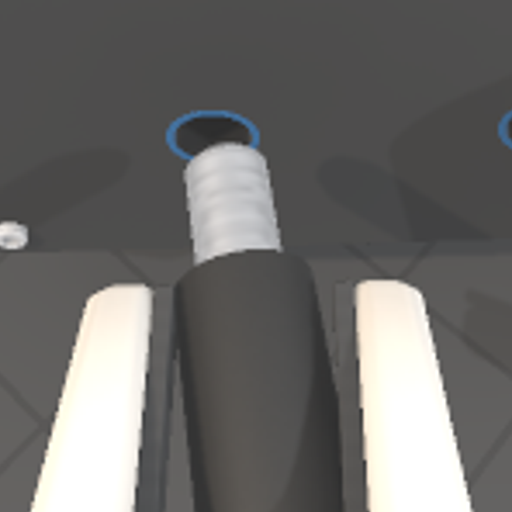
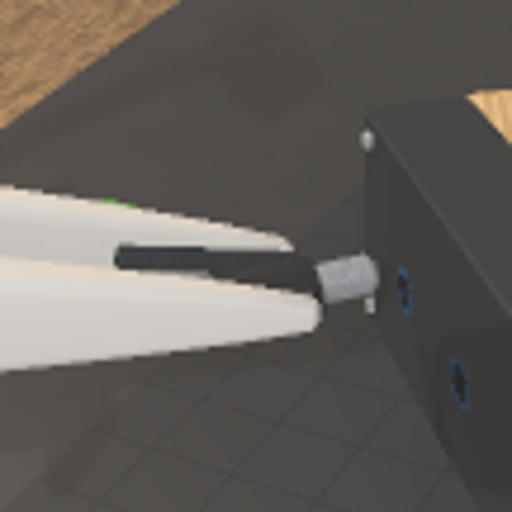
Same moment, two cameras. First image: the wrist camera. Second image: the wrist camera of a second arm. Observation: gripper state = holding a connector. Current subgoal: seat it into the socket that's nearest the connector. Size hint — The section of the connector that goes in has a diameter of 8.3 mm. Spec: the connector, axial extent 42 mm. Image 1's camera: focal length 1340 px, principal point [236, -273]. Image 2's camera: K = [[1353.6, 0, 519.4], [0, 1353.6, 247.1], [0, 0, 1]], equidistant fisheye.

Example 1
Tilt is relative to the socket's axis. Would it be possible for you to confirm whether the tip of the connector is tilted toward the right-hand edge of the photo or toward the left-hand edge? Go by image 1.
It is tilted toward the left-hand edge.
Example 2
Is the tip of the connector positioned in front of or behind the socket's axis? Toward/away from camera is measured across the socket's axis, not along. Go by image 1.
in front
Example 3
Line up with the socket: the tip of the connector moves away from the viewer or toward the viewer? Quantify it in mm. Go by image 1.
away, 7.6 mm
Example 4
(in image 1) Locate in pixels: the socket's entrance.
[212, 137]
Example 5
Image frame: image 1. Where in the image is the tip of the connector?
[224, 159]
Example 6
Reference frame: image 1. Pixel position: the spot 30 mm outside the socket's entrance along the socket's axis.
[205, 419]
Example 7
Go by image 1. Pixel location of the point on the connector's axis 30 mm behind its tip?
[269, 465]
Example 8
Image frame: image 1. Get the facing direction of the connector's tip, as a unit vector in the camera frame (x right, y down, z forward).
[-0.14, -0.62, 0.77]
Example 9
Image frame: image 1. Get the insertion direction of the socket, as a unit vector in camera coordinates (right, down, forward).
[0.01, -0.64, 0.77]
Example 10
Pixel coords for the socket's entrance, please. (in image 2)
[404, 291]
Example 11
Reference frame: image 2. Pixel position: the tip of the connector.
[373, 271]
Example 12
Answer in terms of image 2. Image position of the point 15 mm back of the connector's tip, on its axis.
[307, 287]
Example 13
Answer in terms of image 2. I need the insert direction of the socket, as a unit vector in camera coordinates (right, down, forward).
[0.93, -0.15, 0.34]
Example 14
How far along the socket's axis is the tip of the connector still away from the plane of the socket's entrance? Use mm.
7.5 mm
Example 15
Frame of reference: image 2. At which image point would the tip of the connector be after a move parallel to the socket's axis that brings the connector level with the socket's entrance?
[407, 266]
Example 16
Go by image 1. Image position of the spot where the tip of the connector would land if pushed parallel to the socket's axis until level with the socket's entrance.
[225, 97]
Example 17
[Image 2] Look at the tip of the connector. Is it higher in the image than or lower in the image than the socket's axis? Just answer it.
higher
